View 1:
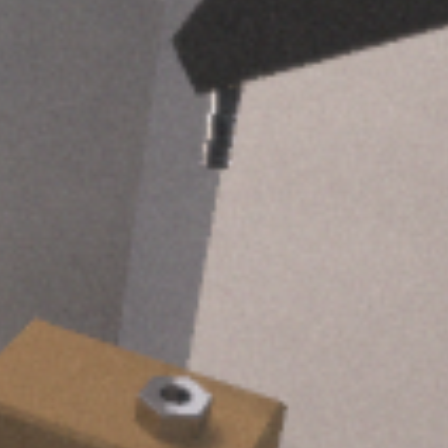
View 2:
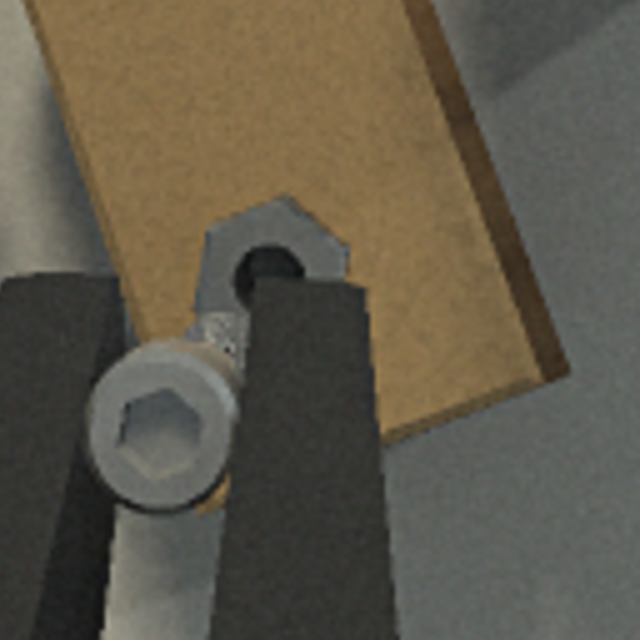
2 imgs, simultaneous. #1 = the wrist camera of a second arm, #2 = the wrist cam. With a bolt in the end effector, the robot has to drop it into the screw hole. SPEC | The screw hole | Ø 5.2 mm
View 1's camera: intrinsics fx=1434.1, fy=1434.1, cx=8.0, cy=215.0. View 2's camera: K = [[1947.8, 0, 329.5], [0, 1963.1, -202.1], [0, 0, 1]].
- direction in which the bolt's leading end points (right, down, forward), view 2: [0.04, 0.15, 0.99]
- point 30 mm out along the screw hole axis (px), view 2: (229, 332)
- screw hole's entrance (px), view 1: (176, 394)
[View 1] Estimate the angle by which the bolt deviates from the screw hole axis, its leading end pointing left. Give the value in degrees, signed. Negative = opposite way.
0.2
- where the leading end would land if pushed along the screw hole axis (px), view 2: (276, 278)
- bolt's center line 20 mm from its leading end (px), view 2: (175, 413)
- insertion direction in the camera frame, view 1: [-0.08, 0.88, 0.47]
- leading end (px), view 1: (215, 164)
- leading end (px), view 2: (221, 350)
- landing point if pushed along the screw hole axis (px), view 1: (177, 393)
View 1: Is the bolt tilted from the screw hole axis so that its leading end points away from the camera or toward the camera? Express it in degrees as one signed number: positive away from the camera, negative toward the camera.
-0.2
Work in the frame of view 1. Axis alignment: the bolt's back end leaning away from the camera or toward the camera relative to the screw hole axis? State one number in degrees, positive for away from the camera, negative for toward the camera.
0.2
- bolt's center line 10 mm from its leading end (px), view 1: (226, 99)
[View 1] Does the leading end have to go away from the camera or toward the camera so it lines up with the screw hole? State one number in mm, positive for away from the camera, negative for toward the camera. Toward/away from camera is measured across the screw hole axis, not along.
-0.5
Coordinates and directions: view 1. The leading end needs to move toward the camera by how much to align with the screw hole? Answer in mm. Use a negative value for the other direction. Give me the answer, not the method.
0.5
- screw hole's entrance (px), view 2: (269, 281)
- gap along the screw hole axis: 39.2 mm
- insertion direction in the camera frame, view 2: [0.05, 0.15, 0.99]
